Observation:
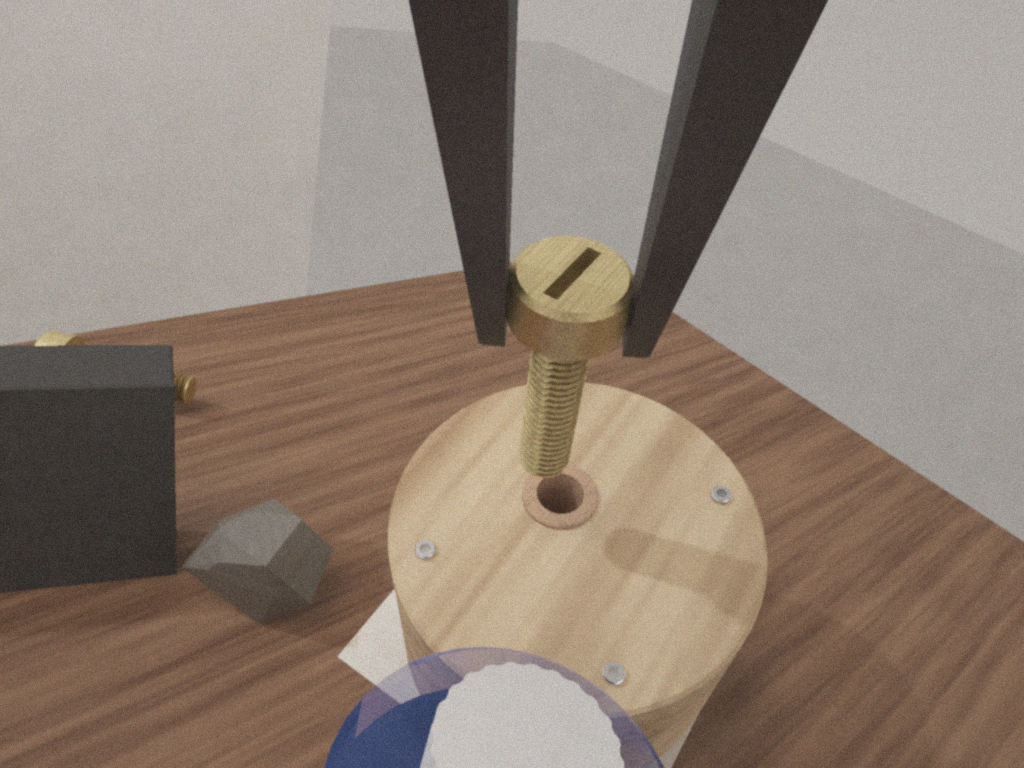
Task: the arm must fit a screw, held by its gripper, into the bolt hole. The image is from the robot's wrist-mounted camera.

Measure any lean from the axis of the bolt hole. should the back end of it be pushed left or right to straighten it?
left

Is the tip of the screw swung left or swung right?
It's swung left.

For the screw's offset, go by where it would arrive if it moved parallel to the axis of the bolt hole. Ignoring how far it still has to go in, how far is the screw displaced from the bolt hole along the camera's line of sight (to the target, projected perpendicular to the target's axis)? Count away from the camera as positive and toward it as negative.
-7.0 mm

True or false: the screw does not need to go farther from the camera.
False
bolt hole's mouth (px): x=560, y=493
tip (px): x=543, y=458
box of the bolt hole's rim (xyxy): [536, 473, 584, 514]
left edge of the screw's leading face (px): x=519, y=454
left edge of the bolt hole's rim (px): x=536, y=490
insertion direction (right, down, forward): [-0.03, 0.64, 0.76]
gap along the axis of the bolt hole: 2.28 cm
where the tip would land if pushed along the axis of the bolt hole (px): x=537, y=517
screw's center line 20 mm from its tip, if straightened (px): x=550, y=393
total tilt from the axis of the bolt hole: 2°
